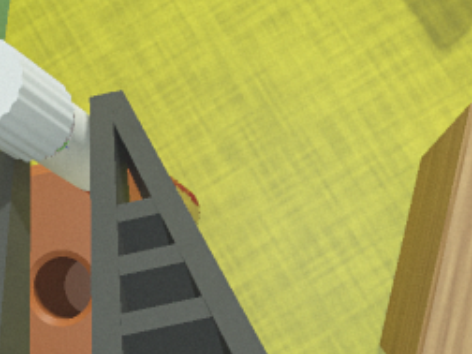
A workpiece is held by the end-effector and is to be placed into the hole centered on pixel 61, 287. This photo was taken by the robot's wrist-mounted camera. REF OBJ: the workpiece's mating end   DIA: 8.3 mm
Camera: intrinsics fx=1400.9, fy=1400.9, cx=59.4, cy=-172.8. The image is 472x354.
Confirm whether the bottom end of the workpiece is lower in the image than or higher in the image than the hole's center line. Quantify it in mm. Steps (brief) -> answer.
Tip at [175, 214], hole at [61, 287]
Gap along the axis ≈ 8.0 mm
Pushed straight in, it lands at [180, 216]
Its miss has a component of 71.5 px toward the top of the picture
Scale that way ≈ 6.8 px/mm
Offset = 71.5 / 6.8 = 10.5 mm
Answer: higher, 10.5 mm
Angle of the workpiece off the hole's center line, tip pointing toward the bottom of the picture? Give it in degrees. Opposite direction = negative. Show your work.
Tip at [175, 214]
50 mm back along its center line: [39, 121]
If it were straight, that would be at [132, 198]
The difference has a component of 79.8 px toward the top of the picture
At about 8.74 px/mm, that's 79.8 / 8.74 = 9.1 mm
Its tail end leans asin(9.1 / 50) = 10° that way, so its tip points toward the bottom of the picture
Answer: 10
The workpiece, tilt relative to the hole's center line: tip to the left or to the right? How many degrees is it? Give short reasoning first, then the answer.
Tip at [175, 214]
50 mm back along its center line: [39, 121]
If it were straight, that would be at [132, 198]
The difference has a component of 96.3 px to the left
At about 8.42 px/mm, that's 96.3 / 8.42 = 11.4 mm
Its tail end leans asin(11.4 / 50) = 13° that way, so its tip points to the right
Answer: right, 13°
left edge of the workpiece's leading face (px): [152, 215]
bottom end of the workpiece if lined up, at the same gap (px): [52, 288]
